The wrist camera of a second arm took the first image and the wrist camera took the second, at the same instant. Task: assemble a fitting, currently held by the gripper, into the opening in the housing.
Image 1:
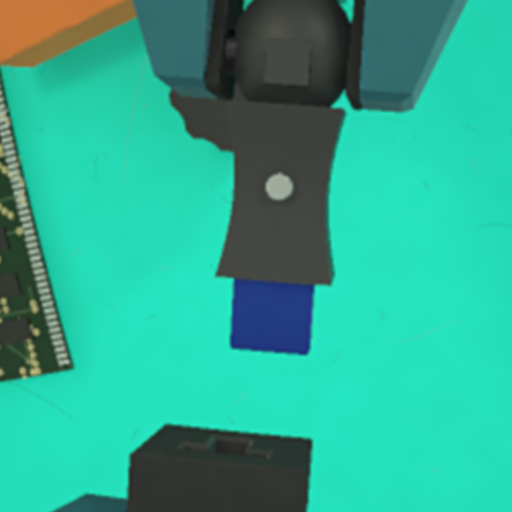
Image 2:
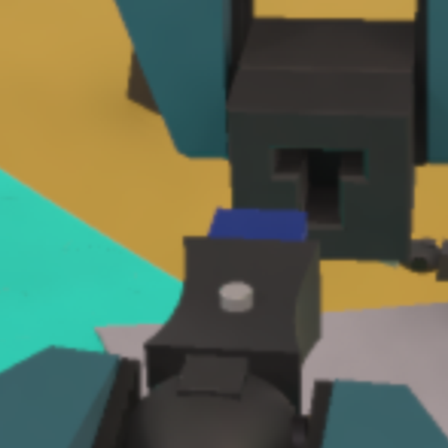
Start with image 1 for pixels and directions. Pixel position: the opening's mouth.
(227, 444)
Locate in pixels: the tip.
(273, 345)
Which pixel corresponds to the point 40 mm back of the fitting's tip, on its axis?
(296, 6)
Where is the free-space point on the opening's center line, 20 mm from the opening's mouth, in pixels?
(240, 280)
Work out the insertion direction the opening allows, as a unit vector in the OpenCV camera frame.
[-0.08, 0.99, -0.11]
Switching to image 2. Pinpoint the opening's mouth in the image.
(319, 189)
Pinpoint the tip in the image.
(263, 247)
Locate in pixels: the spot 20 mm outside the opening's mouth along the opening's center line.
(300, 296)
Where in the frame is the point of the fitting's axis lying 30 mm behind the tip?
(221, 413)
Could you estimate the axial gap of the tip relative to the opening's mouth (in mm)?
12.7 mm
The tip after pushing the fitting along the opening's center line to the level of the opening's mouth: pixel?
(277, 182)
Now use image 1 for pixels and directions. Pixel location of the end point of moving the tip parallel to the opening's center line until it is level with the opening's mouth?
(265, 449)
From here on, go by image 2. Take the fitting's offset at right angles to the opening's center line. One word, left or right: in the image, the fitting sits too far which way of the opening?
left
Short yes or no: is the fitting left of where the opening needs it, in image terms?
Yes
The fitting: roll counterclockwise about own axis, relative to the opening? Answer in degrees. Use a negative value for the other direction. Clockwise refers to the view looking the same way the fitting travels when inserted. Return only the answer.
-1
